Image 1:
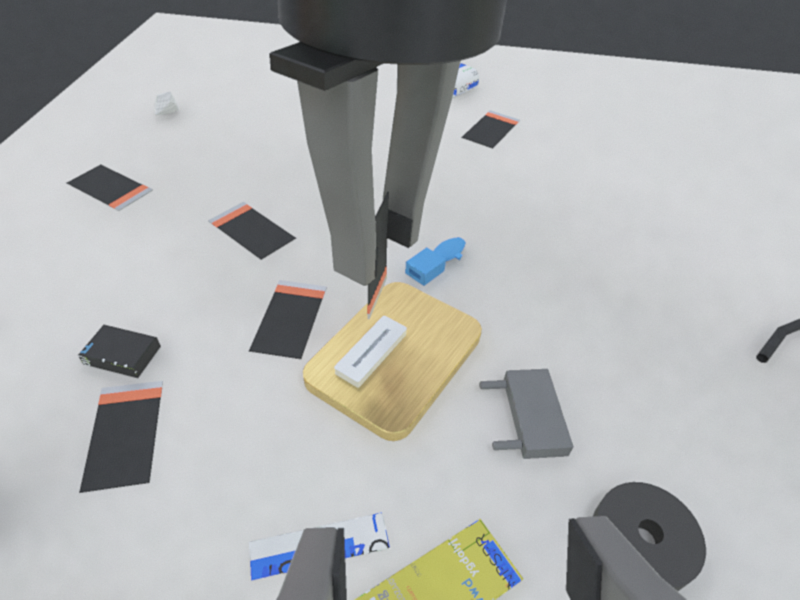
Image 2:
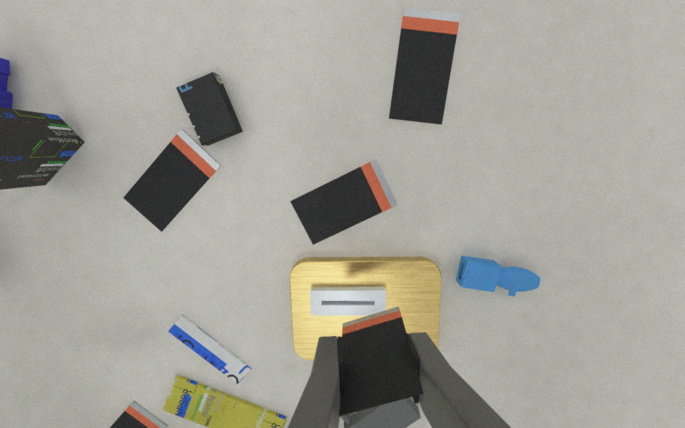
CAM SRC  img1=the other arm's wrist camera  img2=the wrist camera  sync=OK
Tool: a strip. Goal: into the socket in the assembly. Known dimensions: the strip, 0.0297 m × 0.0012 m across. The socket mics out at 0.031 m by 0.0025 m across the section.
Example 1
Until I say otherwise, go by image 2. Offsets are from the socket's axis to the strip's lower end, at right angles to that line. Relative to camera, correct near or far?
Far
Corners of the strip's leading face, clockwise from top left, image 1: (384, 278), (386, 279), (369, 319), (367, 318)
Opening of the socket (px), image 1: (371, 347)
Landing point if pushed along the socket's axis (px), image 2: (368, 294)
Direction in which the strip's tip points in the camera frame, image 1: [-0.04, 0.67, 0.74]
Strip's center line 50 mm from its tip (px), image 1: (378, 221)

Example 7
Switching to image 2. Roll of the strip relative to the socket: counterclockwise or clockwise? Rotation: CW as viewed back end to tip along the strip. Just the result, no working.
Counterclockwise

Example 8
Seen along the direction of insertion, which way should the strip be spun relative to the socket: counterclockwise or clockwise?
It should be spun clockwise.
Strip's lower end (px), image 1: (377, 298)
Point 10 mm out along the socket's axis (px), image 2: (347, 311)
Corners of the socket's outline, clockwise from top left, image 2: (321, 301), (374, 301), (374, 305), (321, 305)
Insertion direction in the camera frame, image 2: [0.03, -0.19, 0.98]
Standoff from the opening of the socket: 23.9 mm
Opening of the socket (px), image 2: (348, 303)
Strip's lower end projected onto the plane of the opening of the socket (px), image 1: (376, 328)

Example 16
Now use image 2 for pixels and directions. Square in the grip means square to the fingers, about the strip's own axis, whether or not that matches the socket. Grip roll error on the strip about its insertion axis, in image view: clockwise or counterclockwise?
counterclockwise

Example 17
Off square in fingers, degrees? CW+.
-19°
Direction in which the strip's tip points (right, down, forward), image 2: [0.04, -0.20, 0.98]
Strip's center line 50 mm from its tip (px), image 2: (378, 390)
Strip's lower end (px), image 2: (370, 315)

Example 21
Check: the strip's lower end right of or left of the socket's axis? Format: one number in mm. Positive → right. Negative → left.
12.0

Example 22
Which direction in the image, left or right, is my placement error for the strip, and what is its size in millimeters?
Right, 12.0 mm
